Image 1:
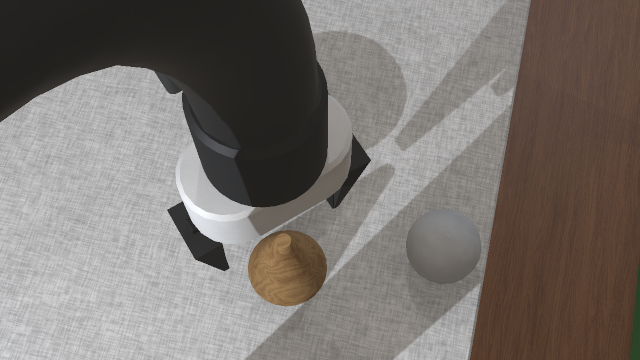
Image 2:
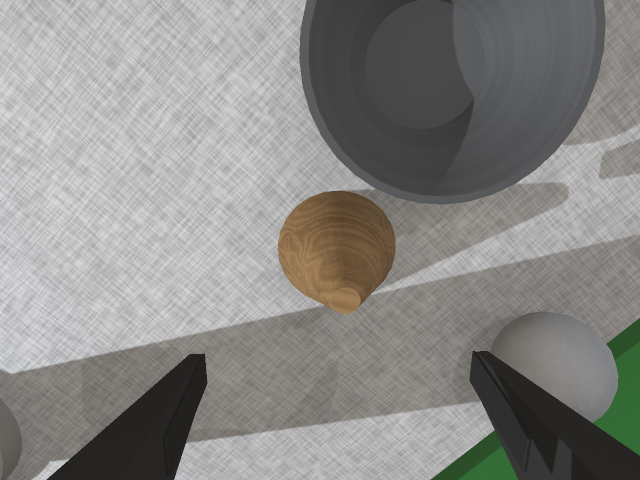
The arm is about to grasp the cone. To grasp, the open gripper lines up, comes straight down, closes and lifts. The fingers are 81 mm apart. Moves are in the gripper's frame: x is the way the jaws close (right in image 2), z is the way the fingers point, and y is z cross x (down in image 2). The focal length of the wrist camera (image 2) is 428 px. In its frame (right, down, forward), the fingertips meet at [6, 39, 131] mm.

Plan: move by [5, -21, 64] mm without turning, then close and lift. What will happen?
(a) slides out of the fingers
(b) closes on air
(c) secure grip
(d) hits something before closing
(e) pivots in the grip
a

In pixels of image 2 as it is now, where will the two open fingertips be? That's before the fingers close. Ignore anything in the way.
[250, 244] and [435, 243]

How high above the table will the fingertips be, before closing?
42 mm
